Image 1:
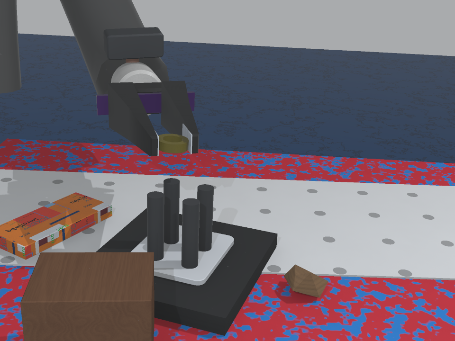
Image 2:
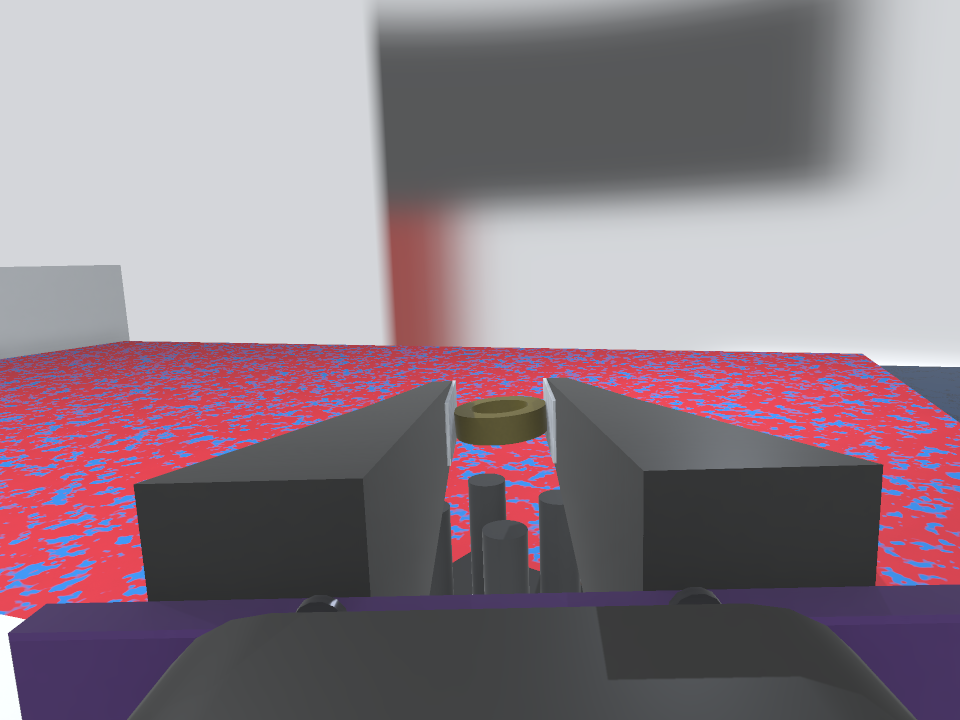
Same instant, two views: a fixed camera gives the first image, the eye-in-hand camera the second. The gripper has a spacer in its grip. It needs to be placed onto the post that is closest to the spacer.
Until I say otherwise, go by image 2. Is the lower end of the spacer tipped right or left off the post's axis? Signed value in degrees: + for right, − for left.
4
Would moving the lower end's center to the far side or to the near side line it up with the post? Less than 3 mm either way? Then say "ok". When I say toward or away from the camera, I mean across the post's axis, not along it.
ok
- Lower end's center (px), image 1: [171, 147]
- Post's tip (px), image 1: [171, 181]
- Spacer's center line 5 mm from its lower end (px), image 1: [172, 141]
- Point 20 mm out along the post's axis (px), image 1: [171, 157]
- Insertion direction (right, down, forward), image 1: [-0.04, 0.93, 0.37]
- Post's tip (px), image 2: [504, 529]
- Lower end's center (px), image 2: [501, 432]
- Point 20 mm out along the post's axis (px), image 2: [502, 461]
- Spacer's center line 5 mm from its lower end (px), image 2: [500, 414]
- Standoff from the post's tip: 28.4 mm
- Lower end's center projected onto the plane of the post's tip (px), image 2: [504, 529]
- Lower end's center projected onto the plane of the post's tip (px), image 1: [171, 181]
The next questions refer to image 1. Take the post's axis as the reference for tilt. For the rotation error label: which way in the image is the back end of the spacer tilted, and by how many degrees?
Right, 4°
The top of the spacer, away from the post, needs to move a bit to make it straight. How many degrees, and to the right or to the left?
4° to the left
